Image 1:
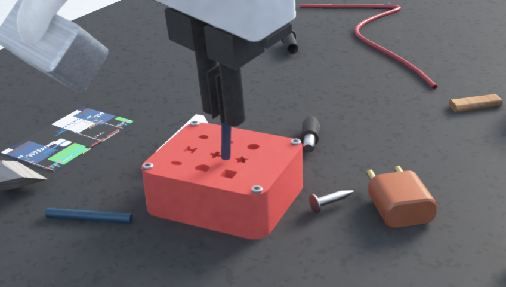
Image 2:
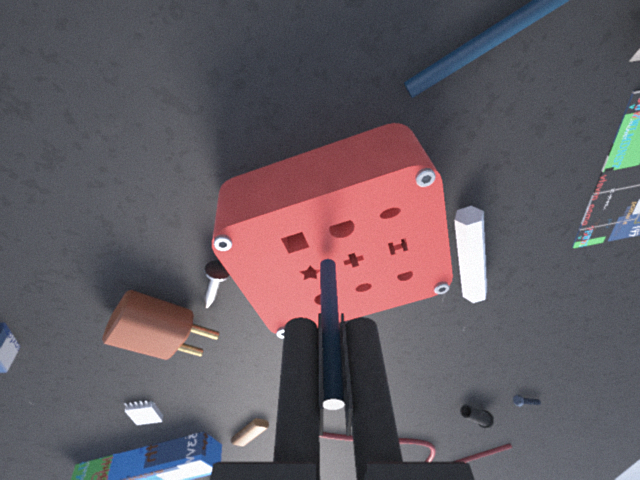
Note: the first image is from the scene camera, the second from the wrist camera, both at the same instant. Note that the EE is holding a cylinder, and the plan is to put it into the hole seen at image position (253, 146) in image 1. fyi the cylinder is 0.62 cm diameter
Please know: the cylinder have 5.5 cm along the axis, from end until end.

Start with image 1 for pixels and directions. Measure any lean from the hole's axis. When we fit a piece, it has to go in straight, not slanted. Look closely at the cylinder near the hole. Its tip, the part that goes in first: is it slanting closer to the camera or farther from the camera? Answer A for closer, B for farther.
B

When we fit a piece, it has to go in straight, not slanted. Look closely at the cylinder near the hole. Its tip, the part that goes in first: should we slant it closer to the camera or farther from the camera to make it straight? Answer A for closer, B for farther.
A

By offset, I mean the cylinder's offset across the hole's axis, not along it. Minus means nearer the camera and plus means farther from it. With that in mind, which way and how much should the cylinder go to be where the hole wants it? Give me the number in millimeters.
+16.2 mm

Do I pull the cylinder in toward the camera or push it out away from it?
Push it out away from the camera, 16.2 mm.

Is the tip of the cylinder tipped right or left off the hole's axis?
Left

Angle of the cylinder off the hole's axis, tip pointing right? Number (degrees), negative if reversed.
-4
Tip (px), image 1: (225, 157)
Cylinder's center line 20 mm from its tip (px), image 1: (226, 129)
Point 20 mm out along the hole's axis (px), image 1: (252, 118)
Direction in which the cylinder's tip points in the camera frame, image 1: [-0.04, 0.84, 0.54]
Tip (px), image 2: (327, 264)
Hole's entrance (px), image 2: (323, 299)
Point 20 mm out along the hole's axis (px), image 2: (329, 338)
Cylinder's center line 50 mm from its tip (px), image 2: (332, 387)
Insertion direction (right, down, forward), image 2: [-0.10, -0.67, 0.74]
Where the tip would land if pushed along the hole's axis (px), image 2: (326, 259)
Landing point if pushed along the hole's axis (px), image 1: (225, 161)

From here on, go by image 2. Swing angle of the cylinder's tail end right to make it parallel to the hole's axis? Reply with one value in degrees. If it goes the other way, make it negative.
+6

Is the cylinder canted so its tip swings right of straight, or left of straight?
Right
